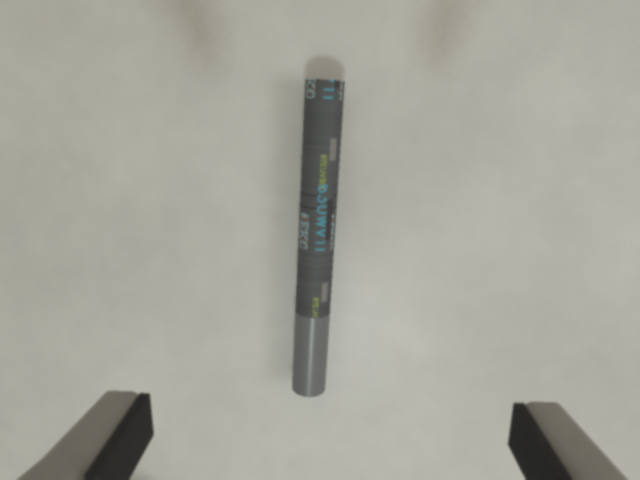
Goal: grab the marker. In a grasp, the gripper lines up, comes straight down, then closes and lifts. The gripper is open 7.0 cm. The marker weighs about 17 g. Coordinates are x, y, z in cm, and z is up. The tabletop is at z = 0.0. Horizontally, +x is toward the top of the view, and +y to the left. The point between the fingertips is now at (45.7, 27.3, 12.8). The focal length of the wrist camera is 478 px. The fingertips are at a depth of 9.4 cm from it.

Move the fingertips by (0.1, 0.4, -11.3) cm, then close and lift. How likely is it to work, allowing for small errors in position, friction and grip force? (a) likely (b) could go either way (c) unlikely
c

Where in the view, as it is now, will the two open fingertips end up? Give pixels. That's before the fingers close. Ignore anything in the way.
(240, 247) and (405, 249)

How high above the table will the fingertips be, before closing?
1.5 cm
